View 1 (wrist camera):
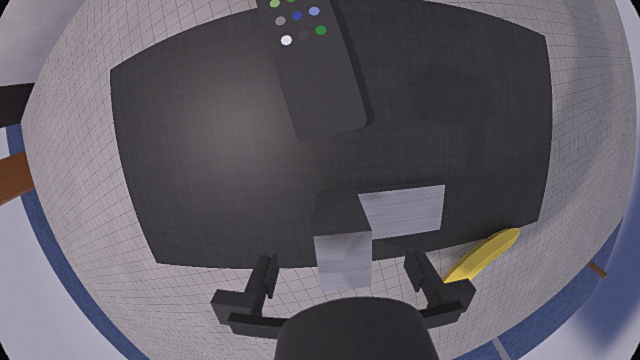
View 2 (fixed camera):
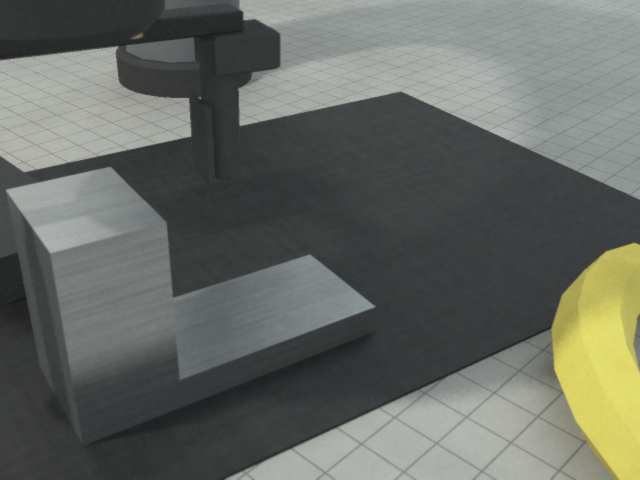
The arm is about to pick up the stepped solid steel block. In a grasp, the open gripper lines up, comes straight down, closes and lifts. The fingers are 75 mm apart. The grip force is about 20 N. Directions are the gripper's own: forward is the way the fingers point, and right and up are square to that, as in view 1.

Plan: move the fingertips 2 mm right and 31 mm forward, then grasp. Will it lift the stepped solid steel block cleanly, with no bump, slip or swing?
Yes.
